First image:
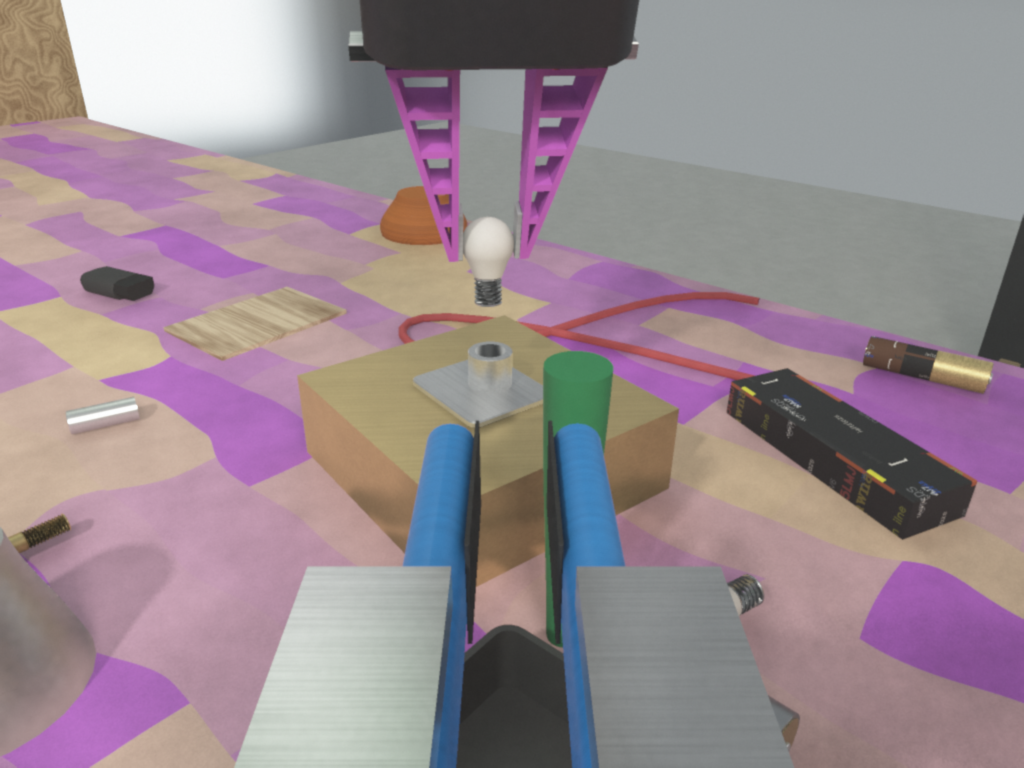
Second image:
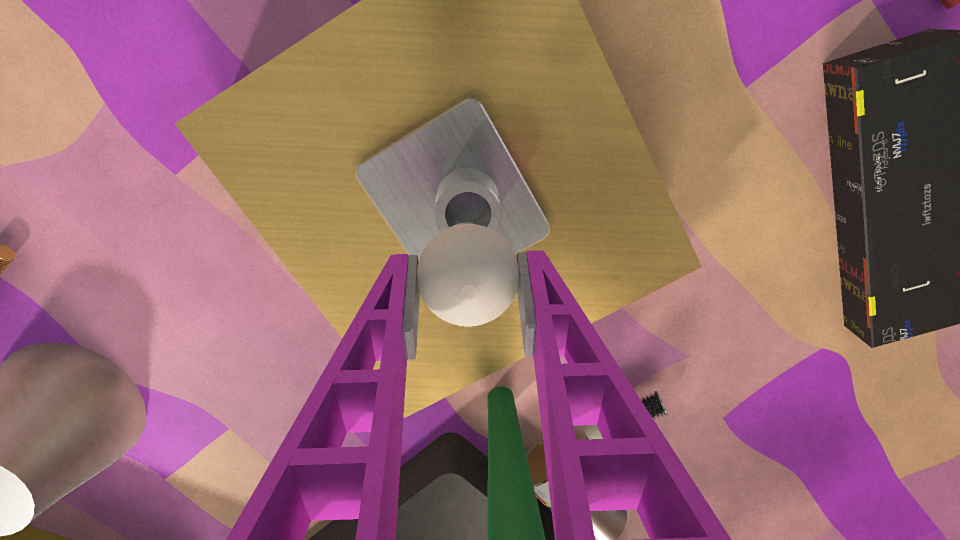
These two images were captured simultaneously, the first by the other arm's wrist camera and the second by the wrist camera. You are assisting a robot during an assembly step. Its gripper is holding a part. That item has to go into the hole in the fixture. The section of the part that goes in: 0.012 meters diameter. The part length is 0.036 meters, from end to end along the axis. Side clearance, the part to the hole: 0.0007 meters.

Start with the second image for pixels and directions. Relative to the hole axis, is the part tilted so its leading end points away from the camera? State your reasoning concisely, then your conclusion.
If it were straight, the part would be seen about 21° from end-on
It's seen about 15° from end-on
Its tail end leans 21 - 15 = 6° towards the camera, so its leading end points away from the camera
So: Yes
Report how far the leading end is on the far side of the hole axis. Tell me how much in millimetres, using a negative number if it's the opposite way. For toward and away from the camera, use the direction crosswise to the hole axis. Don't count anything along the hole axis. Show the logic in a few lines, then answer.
The second image: leading end at (466, 243), hole at (468, 214)
The first image: leading end at (488, 303), hole at (490, 350)
Let g be the gap along the axis, d the offset away from the second image's camera, and s the offset to the right in the second image
s ≈ -0.9 mm
In the second image it looks 7.4 mm out along the axis: 0.31 g + 0.95 d + 0.01 s = 7.4
In the first image it looks 20.0 mm out along the axis: 0.9 g - 0.43 d + 0.06 s = 20.0
Solving: g = 22.5 mm, d = 0.5 mm
So: 0.5
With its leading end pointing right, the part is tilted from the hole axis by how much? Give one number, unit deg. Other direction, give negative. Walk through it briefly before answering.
Leading end at (466, 243)
30 mm back along its center line: (468, 281)
If it were straight, that would be at (468, 295)
The difference has a component of 1.0 px right
At about 4.83 px/mm, that's 1.0 / 4.83 = 0.2 mm
Its tail end leans asin(0.2 / 30) = 0° that way
So: 0
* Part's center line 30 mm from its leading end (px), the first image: (487, 233)
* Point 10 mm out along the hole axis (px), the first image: (490, 329)
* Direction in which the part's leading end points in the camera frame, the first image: [0.00, 0.93, 0.38]
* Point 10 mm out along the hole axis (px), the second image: (468, 225)
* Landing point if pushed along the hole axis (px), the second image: (465, 216)
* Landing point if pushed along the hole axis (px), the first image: (488, 351)
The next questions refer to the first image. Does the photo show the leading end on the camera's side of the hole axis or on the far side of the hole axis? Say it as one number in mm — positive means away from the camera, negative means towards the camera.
-0.6
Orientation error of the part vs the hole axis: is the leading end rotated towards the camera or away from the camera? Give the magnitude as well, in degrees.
Towards, 6°
